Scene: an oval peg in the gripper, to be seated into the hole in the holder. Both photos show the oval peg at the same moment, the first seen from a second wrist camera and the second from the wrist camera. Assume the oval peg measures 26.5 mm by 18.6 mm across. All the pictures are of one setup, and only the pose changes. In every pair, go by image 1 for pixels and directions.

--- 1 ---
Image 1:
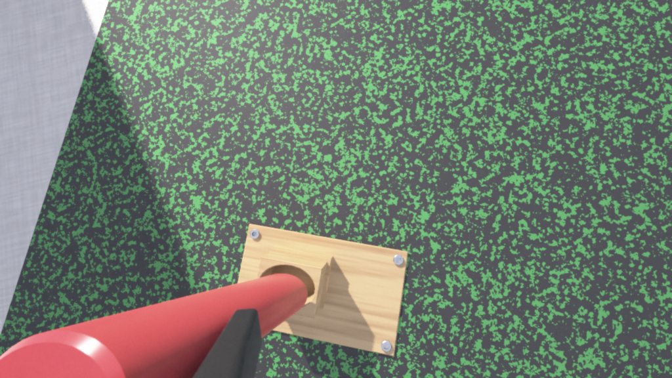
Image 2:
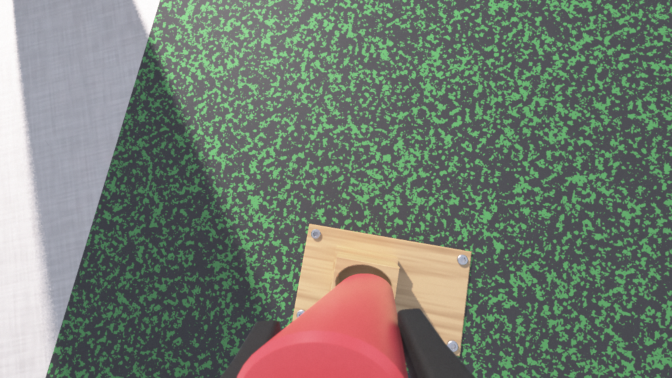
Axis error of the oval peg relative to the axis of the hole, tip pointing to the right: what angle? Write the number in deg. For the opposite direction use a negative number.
6

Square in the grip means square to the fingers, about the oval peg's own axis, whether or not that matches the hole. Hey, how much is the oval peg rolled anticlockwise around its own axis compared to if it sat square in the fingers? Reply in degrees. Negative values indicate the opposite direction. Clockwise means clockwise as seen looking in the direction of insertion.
-1

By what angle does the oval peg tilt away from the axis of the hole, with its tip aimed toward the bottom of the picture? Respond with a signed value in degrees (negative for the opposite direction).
6

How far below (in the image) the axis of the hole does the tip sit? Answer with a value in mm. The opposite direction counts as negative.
1.0

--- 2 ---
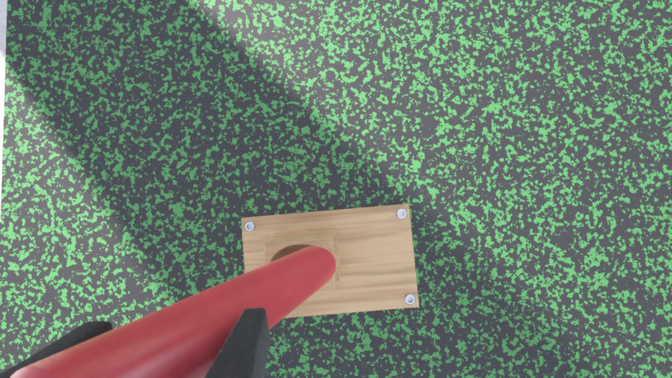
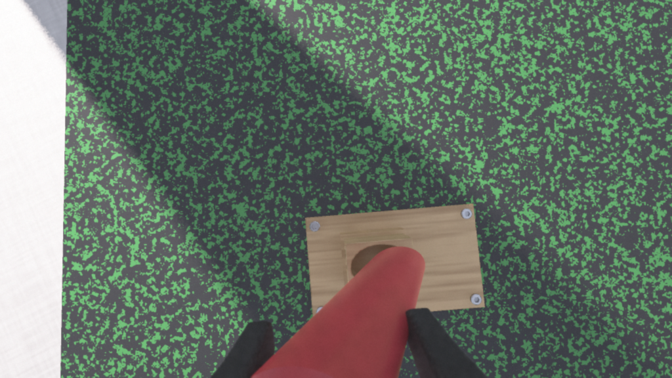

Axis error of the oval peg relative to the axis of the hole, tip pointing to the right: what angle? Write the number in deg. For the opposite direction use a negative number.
22

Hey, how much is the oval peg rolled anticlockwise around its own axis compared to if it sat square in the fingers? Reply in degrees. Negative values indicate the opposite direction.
19

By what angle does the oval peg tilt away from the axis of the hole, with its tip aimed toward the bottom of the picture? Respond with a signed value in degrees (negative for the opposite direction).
-3

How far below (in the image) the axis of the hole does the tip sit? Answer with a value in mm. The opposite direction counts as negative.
-0.9
